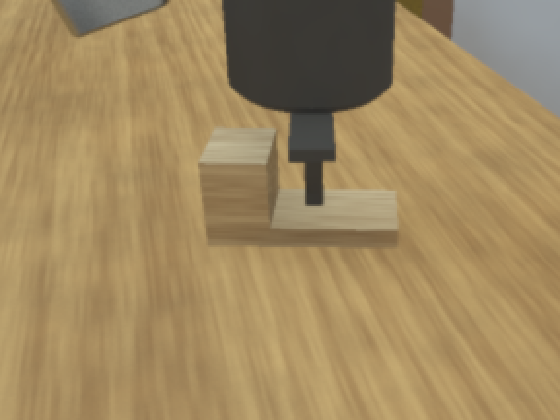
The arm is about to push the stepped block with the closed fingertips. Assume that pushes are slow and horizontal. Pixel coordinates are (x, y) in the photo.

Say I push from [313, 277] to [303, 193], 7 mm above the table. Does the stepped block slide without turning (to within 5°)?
No.

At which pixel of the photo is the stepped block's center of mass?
[272, 196]

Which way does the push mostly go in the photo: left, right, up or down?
up
